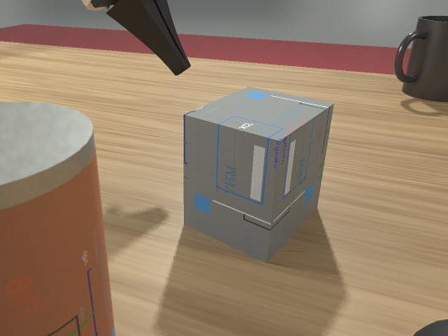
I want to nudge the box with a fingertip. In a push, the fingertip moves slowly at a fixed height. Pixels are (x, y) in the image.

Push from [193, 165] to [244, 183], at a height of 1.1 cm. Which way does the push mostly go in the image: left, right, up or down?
right

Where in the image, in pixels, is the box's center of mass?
[256, 165]

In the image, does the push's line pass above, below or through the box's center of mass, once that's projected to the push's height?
Above it

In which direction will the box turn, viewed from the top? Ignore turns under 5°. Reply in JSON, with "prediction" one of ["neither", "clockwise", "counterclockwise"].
{"prediction": "clockwise"}
